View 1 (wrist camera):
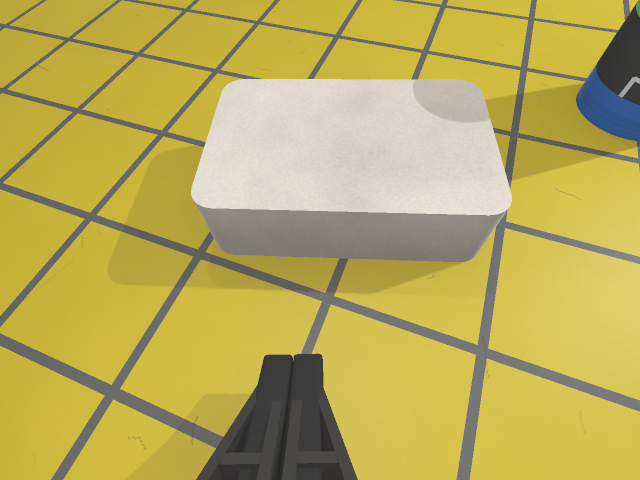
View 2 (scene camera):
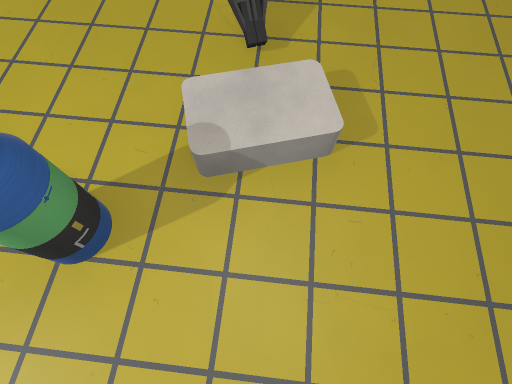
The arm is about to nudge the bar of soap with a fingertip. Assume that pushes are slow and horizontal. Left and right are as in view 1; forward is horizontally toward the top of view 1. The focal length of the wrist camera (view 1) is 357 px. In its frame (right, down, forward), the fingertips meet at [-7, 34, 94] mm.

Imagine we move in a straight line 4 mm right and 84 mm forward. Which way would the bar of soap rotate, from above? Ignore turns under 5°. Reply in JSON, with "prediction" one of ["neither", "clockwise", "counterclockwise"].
{"prediction": "clockwise"}
